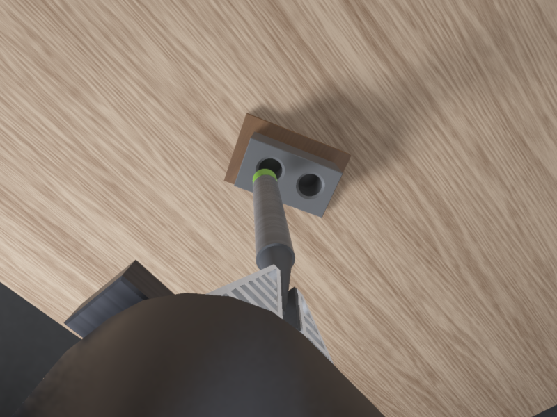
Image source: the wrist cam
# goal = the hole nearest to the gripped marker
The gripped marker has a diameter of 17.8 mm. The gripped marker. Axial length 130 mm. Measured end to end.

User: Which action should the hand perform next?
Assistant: Swing the gripped marker's back end 5° left and 6° toward the top of the picture, pivoting on its leading end. Move the gripped marker 3.9 mm right and 3.4 mm toward the top of the picture. Then slide it straight in.
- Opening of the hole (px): (270, 170)
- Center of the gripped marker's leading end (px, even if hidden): (264, 179)
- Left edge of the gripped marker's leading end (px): (253, 180)
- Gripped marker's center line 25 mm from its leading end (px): (266, 193)
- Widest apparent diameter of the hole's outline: 24 px
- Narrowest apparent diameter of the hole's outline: 23 px
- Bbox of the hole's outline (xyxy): [258, 158, 282, 182]
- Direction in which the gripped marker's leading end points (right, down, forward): [-0.09, -0.45, 0.89]
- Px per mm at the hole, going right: 1.3

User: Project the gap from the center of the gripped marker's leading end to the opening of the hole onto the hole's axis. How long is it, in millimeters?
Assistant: Can't tell exactly from nearly end-on: probably 8 to 32 mm. A look from the side would help.
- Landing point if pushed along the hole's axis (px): (265, 175)
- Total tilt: 8°
